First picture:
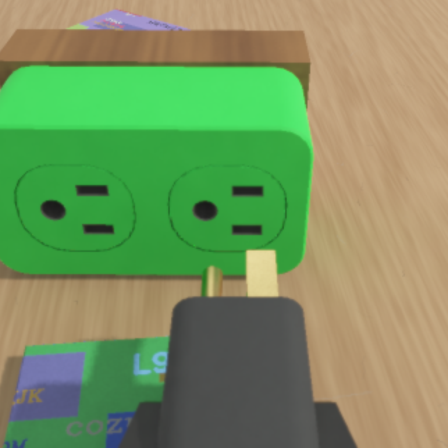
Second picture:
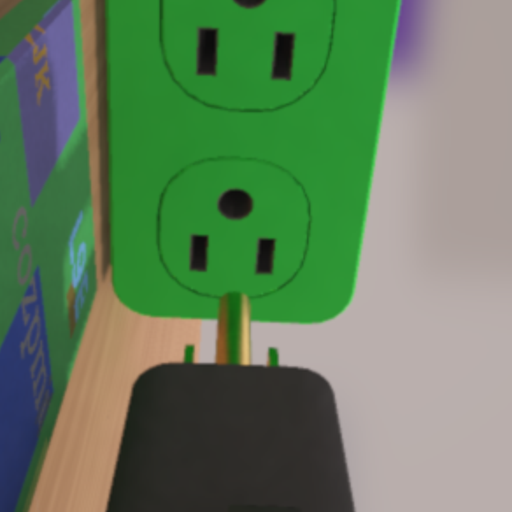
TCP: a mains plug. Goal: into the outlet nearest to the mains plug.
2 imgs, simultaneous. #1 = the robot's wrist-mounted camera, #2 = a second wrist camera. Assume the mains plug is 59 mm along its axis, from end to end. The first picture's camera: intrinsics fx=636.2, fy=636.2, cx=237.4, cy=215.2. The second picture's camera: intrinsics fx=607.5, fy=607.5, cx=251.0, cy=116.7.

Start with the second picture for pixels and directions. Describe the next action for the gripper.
Move the mains plug 3 mm closer to the camera. Then slide it straight in.
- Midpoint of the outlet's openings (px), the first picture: (227, 210)
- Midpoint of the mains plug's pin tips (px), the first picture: (237, 272)
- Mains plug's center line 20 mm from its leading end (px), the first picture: (237, 338)
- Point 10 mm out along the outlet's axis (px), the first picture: (227, 234)
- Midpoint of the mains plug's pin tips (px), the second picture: (232, 333)
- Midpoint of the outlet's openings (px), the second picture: (233, 231)
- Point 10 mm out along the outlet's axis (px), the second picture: (232, 263)
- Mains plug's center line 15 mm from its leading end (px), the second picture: (230, 415)
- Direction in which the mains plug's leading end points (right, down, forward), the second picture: [-0.01, -0.37, 0.93]
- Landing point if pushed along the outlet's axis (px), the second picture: (234, 244)
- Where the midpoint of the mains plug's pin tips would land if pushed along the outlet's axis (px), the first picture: (237, 210)
